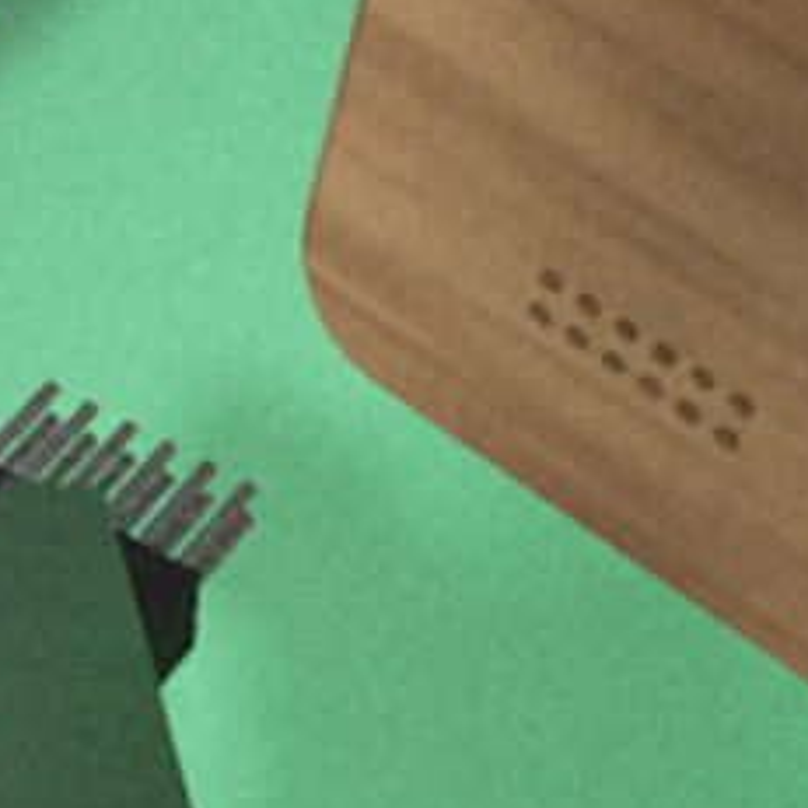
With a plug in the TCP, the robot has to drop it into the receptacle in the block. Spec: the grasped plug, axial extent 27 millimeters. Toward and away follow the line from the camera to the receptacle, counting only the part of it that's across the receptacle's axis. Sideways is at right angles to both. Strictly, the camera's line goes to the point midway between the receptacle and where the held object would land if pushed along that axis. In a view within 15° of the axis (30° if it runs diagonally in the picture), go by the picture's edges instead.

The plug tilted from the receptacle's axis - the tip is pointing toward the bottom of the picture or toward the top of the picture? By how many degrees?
Up, 8 degrees
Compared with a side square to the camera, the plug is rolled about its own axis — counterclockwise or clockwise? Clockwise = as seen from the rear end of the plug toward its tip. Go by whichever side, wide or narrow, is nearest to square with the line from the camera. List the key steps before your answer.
Across its tip, its midline runs from [53, 403] to [248, 502]
Square to the camera, that would run from [62, 373] to [235, 530]
So it's rolled about 25° counterclockwise
Answer: Counterclockwise
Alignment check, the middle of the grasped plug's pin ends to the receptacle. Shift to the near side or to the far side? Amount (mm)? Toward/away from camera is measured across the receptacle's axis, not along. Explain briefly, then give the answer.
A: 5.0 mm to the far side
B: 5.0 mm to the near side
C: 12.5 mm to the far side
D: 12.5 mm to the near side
Tip at [149, 452], receptacle at [637, 359]
Gap along the axis ≈ 20.4 mm
Pushed straight in, it lands at [370, 279]
Its miss has a component of 153.0 px to the far side
Scale that way ≈ 12.25 px/mm
Offset = 153.0 / 12.25 = 12.5 mm
Answer: D
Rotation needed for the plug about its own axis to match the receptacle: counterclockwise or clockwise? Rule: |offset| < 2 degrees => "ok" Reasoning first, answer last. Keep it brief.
Across its tip, its midline runs from [53, 403] to [248, 502]
Matched to the receptacle, that would run from [54, 396] to [247, 508]
So it's rolled about 5° counterclockwise
Answer: Clockwise
